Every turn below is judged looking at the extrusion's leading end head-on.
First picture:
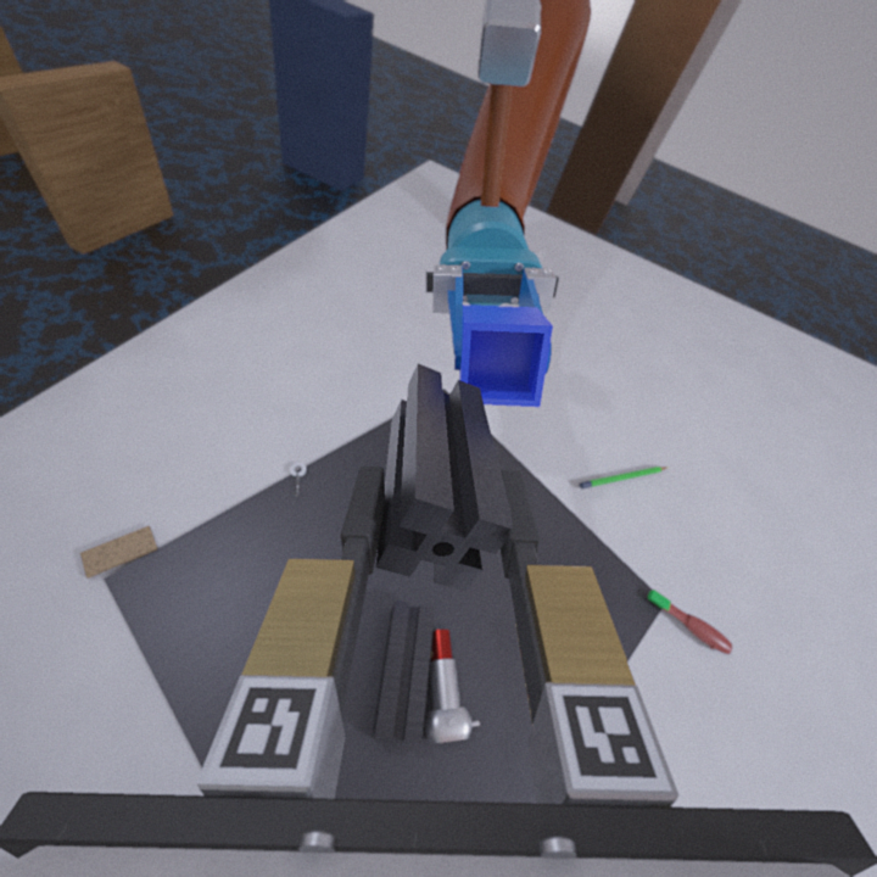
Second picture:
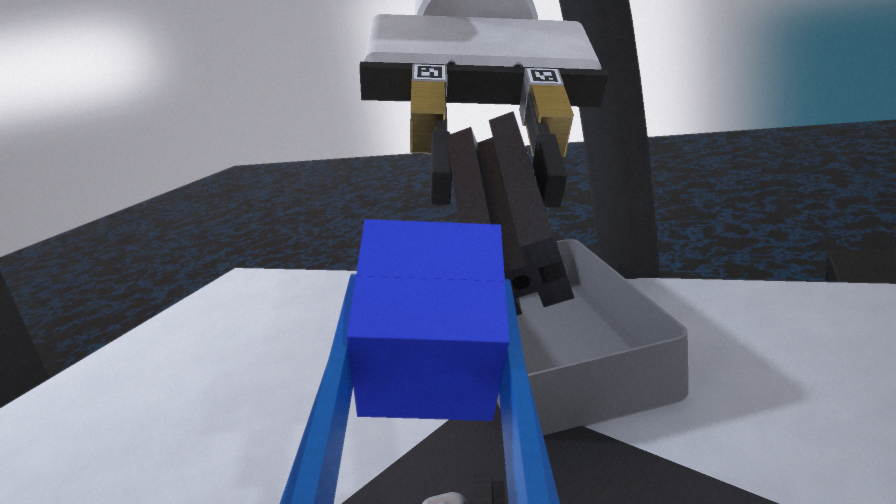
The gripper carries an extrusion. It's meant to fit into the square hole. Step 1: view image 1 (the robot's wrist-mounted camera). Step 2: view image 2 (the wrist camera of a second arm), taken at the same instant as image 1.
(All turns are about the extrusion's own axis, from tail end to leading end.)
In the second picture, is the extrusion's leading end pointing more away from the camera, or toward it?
Toward
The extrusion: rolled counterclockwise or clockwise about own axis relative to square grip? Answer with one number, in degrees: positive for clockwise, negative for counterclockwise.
-23
